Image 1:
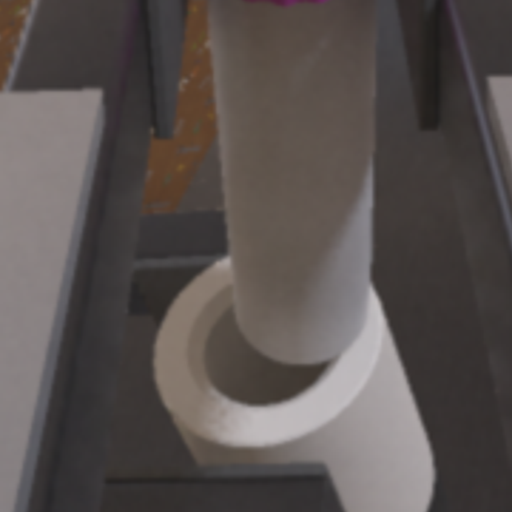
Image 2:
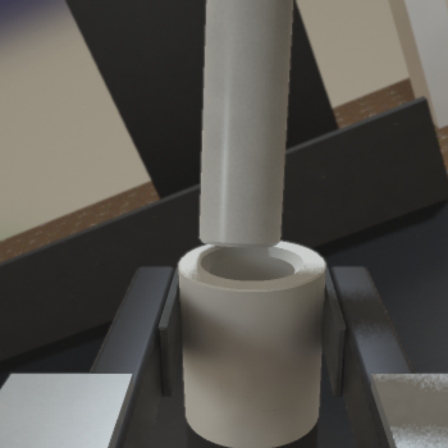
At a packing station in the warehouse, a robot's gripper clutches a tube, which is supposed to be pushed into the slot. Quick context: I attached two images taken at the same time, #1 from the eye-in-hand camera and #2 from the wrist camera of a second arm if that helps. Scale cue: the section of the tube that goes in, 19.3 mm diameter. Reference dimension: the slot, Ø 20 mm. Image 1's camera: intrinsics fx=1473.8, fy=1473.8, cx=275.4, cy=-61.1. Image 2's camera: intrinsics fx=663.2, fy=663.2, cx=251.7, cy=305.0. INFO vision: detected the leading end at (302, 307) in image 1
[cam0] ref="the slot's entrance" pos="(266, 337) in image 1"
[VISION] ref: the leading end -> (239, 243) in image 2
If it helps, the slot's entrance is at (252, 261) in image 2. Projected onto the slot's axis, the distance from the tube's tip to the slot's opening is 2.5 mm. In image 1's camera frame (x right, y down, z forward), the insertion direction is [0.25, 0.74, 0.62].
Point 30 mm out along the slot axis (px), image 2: (252, 129)
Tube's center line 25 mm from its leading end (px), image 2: (244, 135)
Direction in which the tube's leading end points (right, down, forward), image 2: [-0.05, 0.98, 0.19]
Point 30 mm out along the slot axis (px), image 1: (208, 206)
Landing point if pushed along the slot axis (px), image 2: (239, 253)
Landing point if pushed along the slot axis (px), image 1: (306, 317)
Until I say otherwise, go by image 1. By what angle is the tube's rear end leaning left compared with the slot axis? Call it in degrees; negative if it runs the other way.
-11
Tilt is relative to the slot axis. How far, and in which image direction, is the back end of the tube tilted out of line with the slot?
11° to the right
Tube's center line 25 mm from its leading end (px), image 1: (298, 204)
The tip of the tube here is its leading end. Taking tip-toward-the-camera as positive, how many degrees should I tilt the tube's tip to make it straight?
8 degrees
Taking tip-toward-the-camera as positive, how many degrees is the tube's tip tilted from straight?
-8 degrees
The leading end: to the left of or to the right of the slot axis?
Right
